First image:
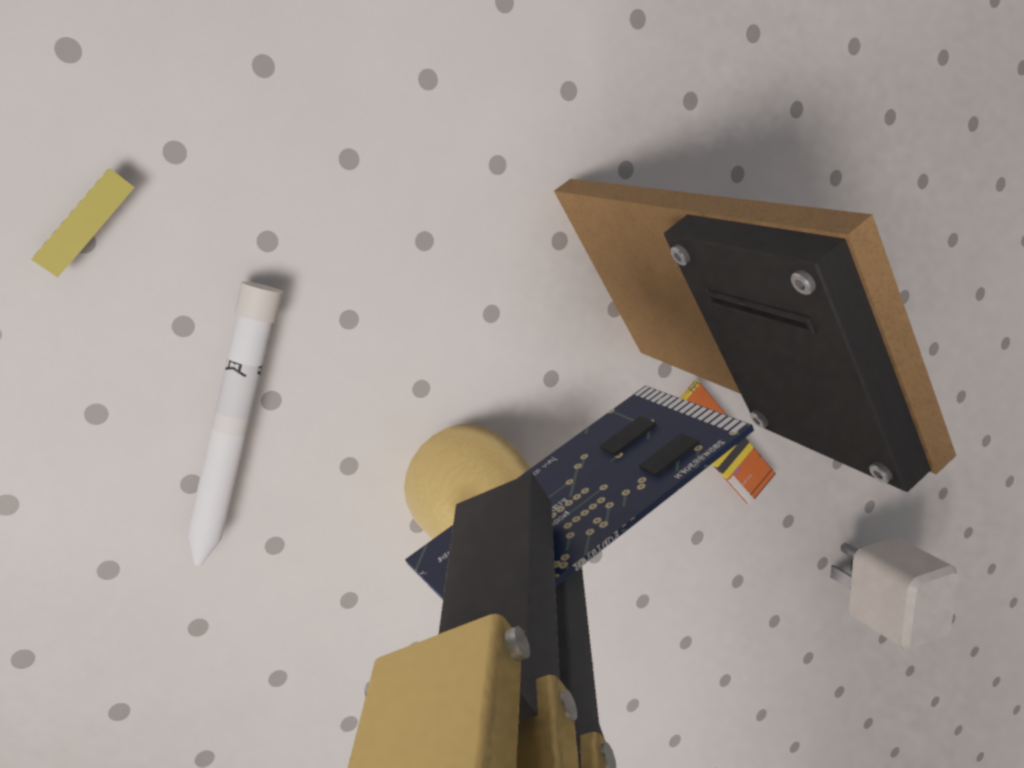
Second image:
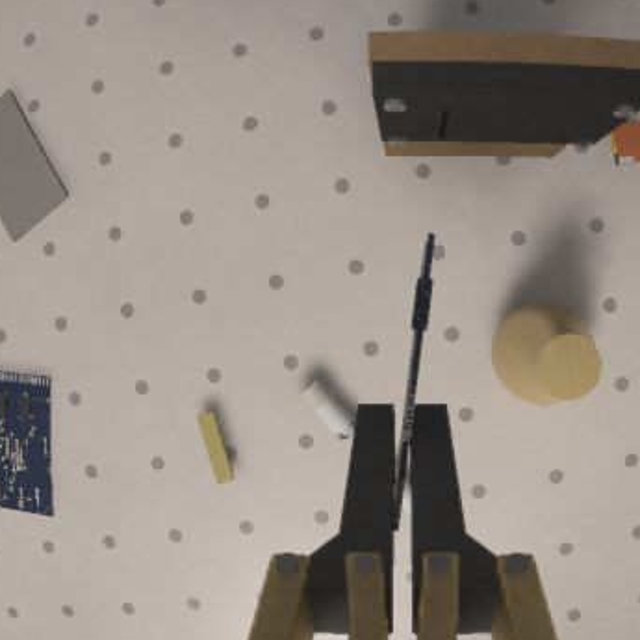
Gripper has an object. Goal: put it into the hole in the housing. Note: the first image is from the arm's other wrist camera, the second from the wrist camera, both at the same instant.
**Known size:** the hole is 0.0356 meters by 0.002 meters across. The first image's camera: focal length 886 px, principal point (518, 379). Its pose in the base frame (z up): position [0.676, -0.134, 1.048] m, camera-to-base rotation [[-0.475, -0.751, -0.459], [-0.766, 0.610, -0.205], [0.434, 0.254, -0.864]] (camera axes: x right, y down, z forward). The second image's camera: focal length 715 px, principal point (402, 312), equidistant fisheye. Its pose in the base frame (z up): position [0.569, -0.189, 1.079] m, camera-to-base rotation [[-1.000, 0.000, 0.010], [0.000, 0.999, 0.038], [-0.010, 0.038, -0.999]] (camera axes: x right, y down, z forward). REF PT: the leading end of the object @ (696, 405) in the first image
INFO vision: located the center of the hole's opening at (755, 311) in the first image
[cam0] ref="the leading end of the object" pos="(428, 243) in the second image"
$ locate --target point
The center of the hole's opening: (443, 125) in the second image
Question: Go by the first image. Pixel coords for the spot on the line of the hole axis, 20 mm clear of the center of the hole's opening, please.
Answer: (697, 360)

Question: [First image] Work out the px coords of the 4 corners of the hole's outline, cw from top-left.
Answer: (709, 296), (805, 322), (807, 329), (712, 302)

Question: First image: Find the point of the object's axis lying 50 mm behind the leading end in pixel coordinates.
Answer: (517, 540)

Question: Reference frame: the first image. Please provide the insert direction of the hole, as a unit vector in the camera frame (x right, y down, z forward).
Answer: [0.77, -0.61, 0.21]

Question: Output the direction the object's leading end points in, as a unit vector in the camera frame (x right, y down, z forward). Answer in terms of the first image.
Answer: [0.78, -0.53, 0.32]

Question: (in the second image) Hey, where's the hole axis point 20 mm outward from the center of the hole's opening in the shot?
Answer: (444, 195)

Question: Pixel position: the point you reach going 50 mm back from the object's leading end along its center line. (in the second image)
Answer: (404, 440)

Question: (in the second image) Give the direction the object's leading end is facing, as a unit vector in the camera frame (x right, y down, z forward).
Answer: [0.12, -0.99, 0.04]

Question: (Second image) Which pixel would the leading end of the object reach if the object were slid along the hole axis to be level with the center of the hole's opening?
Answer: (428, 108)

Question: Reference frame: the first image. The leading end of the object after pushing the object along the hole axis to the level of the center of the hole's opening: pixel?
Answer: (807, 311)

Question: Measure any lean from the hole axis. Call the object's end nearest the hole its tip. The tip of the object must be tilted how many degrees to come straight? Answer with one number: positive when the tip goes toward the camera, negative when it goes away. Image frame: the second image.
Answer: +5°

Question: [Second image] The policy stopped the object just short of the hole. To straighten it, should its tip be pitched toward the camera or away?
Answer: Its tip should be pitched toward the camera.

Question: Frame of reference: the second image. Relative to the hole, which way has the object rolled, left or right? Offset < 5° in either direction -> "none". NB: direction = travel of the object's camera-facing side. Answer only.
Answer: none

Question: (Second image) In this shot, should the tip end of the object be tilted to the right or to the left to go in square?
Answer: It should be tilted to the left.

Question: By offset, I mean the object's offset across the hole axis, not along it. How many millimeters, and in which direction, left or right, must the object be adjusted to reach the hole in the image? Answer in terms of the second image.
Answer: 4.1 mm, right

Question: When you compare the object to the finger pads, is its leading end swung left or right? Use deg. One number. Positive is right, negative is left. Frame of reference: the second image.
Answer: 7

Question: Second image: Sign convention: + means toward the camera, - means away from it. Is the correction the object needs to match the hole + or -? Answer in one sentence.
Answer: The correction is -.

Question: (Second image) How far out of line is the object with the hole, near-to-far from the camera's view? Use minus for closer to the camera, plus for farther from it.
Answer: -20.4 mm

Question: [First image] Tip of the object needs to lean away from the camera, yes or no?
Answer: No

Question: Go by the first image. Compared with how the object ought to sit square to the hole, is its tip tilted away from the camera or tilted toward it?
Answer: Away from the camera
